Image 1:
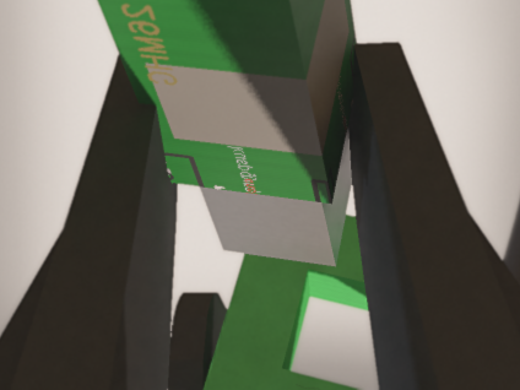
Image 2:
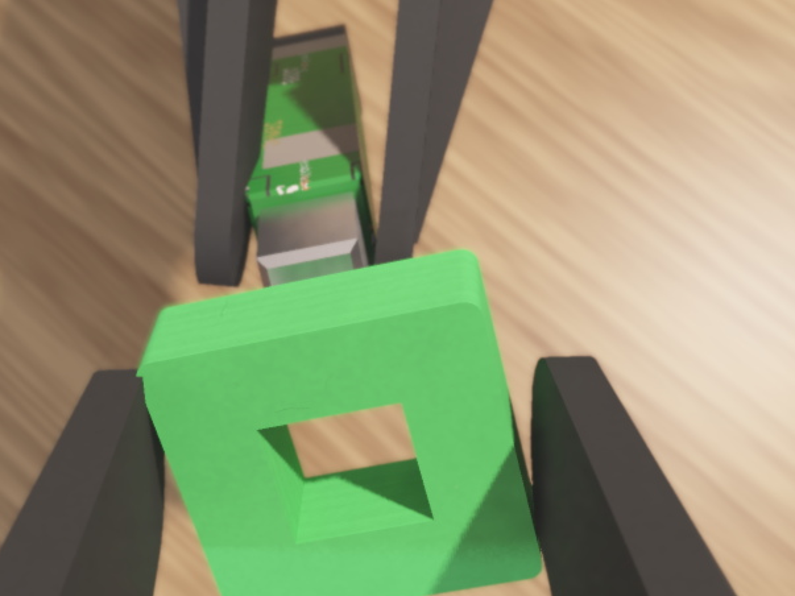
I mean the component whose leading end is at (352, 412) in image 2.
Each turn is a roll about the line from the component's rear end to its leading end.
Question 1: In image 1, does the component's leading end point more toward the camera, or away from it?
Toward
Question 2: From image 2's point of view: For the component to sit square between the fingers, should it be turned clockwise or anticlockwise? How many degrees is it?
Clockwise, 13 degrees
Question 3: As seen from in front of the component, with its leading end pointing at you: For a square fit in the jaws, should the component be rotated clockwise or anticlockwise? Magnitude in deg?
Anticlockwise, 13 degrees
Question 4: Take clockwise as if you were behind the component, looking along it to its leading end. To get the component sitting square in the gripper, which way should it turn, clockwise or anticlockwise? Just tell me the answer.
Clockwise
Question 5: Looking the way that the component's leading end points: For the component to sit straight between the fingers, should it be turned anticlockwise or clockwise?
Clockwise
